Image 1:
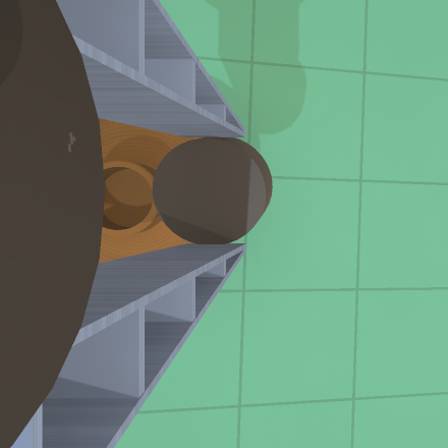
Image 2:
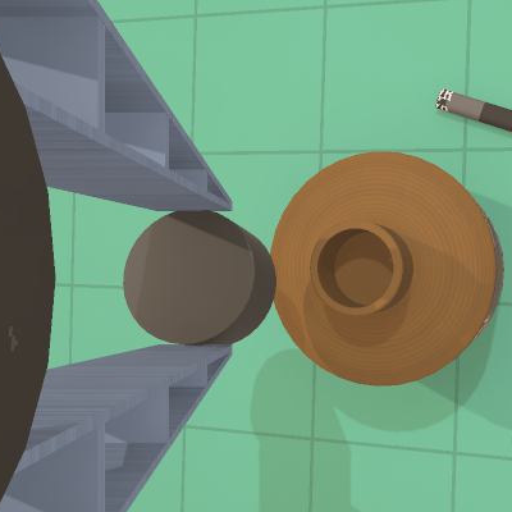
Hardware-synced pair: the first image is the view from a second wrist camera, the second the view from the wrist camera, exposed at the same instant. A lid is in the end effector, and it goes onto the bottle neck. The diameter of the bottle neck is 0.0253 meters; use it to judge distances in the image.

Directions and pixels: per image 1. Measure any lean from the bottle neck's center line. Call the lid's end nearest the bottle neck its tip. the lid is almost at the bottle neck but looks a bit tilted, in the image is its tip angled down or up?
its tip is angled up.
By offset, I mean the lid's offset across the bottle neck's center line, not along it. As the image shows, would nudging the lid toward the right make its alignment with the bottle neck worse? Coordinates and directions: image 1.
Yes
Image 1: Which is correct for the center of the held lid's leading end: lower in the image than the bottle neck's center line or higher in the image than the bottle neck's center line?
Higher
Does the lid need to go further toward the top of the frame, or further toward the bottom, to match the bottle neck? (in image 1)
Further toward the bottom
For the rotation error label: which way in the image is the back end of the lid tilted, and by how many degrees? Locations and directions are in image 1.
Left, 6°
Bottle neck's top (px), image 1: (118, 198)
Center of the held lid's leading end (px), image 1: (222, 184)
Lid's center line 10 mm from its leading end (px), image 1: (214, 190)
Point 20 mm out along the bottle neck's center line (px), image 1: (93, 199)
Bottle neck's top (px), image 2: (354, 268)
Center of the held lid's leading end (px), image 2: (216, 285)
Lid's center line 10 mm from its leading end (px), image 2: (198, 278)
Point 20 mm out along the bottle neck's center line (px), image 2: (327, 267)
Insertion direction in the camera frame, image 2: [0.21, -0.01, 0.98]
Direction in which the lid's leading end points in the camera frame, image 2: [0.11, 0.17, 0.98]
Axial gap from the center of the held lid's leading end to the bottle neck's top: 10.3 mm
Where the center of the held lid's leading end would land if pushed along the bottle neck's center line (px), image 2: (237, 284)
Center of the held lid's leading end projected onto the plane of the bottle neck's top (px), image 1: (226, 185)
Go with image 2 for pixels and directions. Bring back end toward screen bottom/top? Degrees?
Toward screen bottom, 10°
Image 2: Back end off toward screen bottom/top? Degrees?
Toward screen top, 10°
